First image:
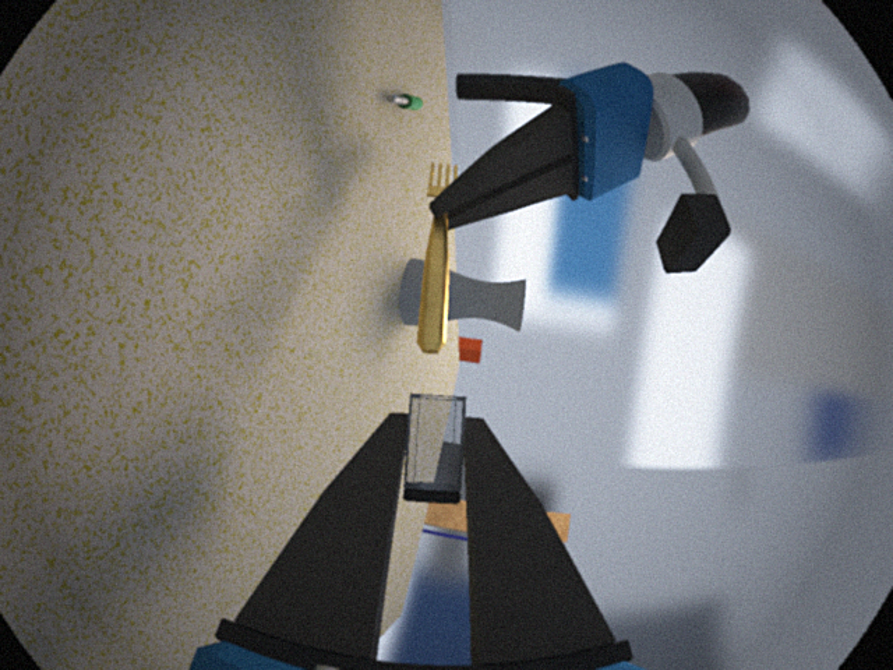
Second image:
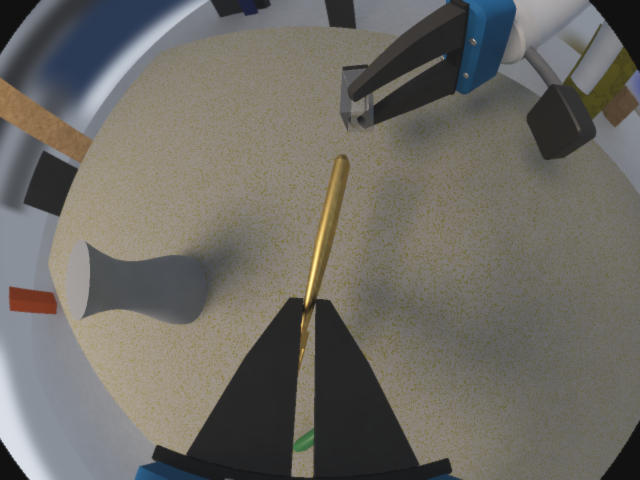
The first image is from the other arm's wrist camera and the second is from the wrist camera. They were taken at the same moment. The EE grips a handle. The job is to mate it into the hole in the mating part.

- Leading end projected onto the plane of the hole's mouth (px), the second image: (345, 127)
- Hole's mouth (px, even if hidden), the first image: (437, 397)
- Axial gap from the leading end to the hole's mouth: 21 mm
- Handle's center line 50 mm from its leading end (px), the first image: (436, 262)
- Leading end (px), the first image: (430, 351)
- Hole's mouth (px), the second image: (357, 122)
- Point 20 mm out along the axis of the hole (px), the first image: (440, 349)
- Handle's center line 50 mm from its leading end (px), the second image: (324, 242)
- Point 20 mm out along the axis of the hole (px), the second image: (356, 151)
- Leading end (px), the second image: (343, 157)
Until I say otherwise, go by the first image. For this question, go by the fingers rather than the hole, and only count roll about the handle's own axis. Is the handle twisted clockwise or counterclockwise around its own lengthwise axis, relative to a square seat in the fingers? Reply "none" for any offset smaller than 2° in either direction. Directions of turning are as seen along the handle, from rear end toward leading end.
Counterclockwise
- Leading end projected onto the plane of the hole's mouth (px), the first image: (427, 399)
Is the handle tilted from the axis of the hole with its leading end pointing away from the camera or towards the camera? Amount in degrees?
Towards, 8°
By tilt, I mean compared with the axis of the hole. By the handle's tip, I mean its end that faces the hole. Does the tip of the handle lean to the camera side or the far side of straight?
It leans to the camera side, by 8°.
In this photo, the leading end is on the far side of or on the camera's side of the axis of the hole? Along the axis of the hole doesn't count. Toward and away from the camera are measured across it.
Far side
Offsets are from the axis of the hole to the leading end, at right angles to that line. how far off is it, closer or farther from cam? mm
farther, 8 mm
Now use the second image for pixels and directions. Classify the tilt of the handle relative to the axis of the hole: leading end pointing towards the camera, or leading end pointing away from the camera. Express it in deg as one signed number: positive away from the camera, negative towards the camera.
-2
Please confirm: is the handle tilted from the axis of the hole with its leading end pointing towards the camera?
Yes
